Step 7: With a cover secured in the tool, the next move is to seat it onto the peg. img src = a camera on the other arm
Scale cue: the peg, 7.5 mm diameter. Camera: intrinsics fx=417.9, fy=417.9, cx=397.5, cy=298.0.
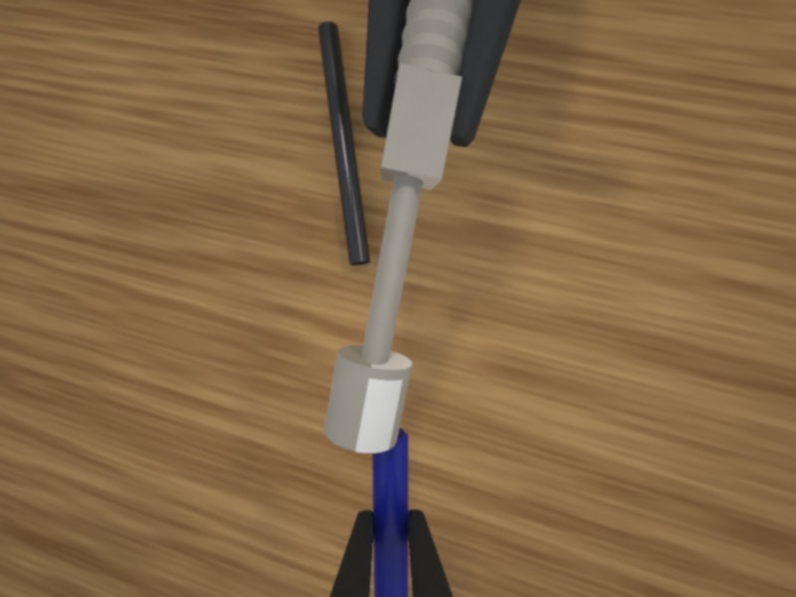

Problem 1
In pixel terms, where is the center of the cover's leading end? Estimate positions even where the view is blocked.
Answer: (360, 434)

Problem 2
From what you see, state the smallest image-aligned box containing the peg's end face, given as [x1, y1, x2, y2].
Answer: [375, 426, 404, 440]

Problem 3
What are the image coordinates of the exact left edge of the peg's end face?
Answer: (375, 433)

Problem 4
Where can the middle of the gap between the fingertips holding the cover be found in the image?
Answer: (416, 137)

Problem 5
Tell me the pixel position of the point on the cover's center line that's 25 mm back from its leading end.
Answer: (385, 302)

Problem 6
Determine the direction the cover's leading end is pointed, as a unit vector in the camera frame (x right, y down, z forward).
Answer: [-0.19, 0.97, 0.13]

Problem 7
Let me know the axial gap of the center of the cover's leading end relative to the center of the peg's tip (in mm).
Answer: 4 mm

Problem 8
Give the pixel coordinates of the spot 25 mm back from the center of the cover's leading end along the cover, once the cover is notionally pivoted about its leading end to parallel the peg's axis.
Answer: (358, 301)

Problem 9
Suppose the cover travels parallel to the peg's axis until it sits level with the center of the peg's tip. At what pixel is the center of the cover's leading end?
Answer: (360, 454)

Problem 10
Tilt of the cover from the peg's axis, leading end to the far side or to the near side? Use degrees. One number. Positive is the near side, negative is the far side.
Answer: 1

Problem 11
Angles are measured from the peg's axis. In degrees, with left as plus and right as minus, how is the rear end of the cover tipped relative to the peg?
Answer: -11°

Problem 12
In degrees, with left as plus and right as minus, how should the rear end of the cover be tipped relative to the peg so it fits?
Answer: +11°

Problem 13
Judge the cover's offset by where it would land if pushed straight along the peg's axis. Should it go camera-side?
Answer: No.

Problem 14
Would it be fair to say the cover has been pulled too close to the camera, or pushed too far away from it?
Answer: pulled

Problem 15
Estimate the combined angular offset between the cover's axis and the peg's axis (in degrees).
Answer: 11°
